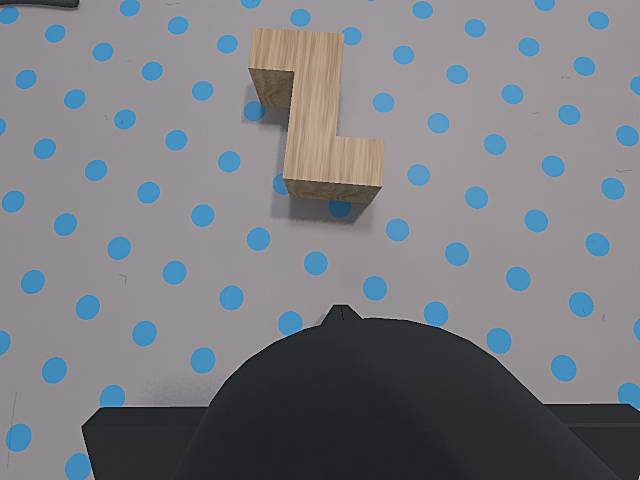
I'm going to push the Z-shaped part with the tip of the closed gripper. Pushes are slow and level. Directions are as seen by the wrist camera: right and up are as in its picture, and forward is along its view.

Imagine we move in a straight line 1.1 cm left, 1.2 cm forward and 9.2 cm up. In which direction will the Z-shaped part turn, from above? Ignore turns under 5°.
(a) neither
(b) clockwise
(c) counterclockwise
a

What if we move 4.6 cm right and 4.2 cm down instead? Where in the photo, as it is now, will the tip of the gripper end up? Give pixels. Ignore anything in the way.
(424, 388)

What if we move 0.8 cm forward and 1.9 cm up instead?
(339, 273)

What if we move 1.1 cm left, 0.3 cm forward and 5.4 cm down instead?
(320, 406)
